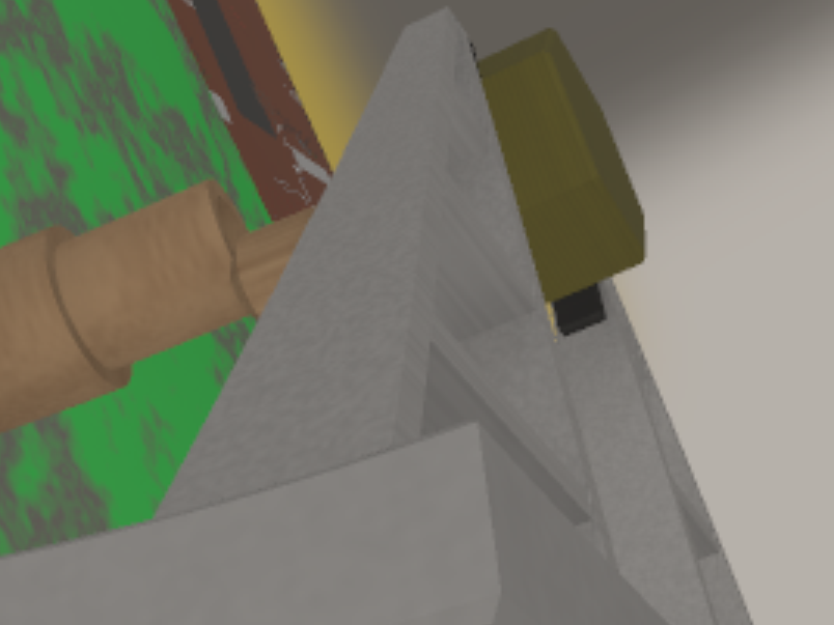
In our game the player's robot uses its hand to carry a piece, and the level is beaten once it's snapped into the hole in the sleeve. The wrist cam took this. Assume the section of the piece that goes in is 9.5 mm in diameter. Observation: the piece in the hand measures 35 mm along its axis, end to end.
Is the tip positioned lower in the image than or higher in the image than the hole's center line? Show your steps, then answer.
Tip at [247, 287], hole at [239, 242]
Gap along the axis ≈ 0.8 mm
Pushed straight in, it lands at [239, 290]
Its miss has a component of 44.2 px toward the bottom of the picture
Scale that way ≈ 10.25 px/mm
Offset = 44.2 / 10.25 = 4.3 mm
Final answer: lower
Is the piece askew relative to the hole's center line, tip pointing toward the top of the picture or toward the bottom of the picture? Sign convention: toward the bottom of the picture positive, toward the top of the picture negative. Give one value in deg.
-2
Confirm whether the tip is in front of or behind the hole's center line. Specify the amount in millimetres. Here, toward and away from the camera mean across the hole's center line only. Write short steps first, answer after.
Tip at [247, 287], hole at [239, 242]
Gap along the axis ≈ 0.8 mm
Pushed straight in, it lands at [239, 290]
Its miss has a component of 20.3 px toward the viewer
Scale that way ≈ 2.01 px/mm
Offset = 20.3 / 2.01 = 10.1 mm
Final answer: 10.1 mm in front
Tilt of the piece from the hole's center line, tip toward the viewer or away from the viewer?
away
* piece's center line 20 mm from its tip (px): [443, 208]
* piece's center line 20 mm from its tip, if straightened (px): [445, 197]
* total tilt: 13°
